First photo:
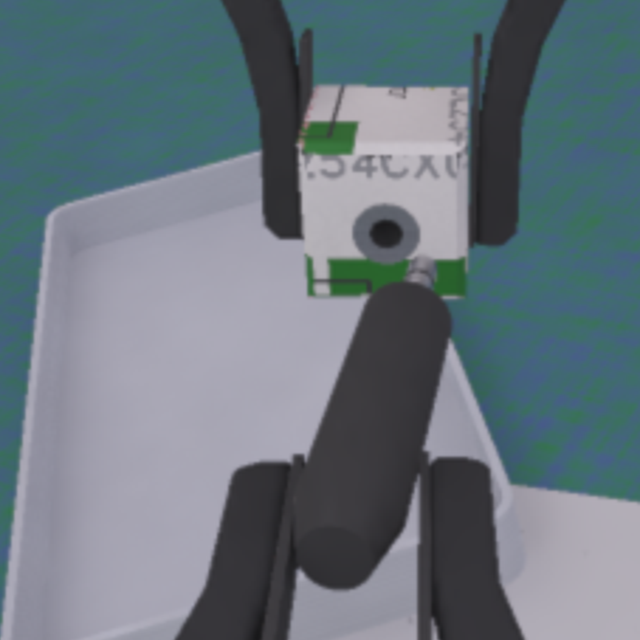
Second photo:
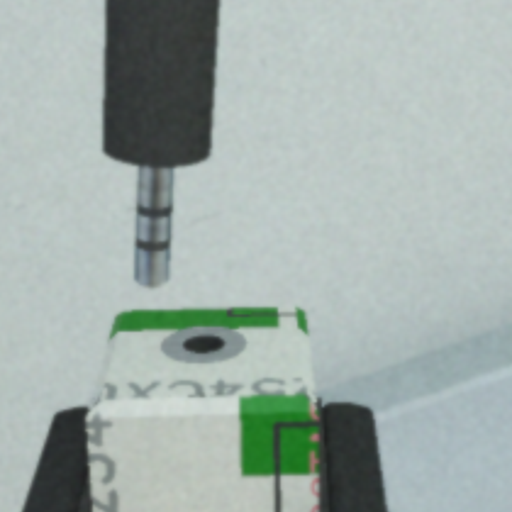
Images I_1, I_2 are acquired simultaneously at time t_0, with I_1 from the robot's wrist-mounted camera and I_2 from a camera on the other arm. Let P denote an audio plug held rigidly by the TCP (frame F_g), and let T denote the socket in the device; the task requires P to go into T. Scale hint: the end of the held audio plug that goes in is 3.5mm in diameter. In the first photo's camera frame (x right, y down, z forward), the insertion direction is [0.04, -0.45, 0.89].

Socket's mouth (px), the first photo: [386, 233]
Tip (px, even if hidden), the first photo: [423, 266]
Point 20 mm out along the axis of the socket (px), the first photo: [373, 319]
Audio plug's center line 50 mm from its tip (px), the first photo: [345, 524]
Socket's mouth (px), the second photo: [203, 344]
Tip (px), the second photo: [151, 283]
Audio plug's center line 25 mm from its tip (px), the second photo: [161, 36]
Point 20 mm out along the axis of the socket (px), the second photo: [197, 152]
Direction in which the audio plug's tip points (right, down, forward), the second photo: [-0.09, 0.94, 0.34]
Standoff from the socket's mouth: 6.4 mm
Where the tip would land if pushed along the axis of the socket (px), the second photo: [154, 341]
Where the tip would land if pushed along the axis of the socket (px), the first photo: [426, 240]
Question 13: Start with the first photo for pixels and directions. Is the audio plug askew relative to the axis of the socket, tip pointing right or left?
Right
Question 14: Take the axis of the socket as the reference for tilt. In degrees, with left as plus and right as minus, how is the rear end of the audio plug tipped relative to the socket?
+6°
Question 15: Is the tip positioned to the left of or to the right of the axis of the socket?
Right
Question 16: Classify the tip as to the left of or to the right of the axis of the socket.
Right
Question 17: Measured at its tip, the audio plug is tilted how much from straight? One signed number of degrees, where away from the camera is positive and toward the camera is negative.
+3°
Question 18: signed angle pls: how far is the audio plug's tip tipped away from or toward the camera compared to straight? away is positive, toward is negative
+3°
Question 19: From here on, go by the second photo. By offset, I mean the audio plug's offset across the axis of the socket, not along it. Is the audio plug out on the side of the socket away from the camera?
Yes
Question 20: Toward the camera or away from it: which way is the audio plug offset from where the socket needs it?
Away
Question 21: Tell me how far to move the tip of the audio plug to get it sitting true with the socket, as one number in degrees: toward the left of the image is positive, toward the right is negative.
-5°
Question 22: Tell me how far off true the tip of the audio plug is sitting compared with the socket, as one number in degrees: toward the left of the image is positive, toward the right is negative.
5°
